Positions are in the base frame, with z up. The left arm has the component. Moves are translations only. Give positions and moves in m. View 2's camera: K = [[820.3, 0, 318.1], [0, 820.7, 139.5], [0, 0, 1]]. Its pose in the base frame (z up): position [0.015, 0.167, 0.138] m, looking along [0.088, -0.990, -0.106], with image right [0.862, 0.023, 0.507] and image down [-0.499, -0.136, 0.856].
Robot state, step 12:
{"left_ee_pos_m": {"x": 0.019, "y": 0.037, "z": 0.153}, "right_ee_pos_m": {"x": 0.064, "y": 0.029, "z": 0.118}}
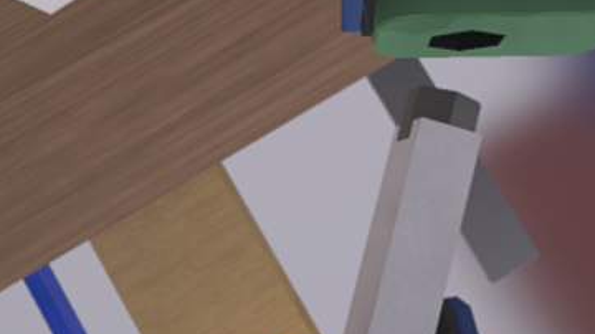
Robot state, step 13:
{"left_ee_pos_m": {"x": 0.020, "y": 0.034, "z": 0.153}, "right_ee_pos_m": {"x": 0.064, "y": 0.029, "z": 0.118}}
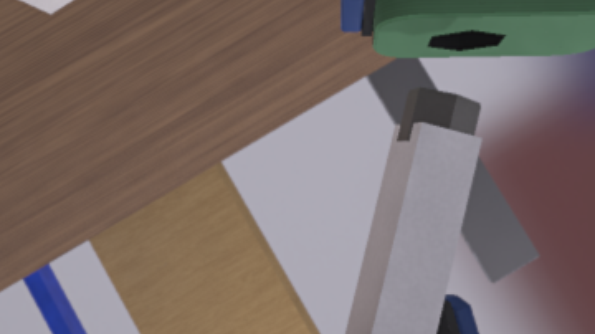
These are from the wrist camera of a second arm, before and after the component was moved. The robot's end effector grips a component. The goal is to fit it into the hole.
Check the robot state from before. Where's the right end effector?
{"x": 0.064, "y": 0.029, "z": 0.118}
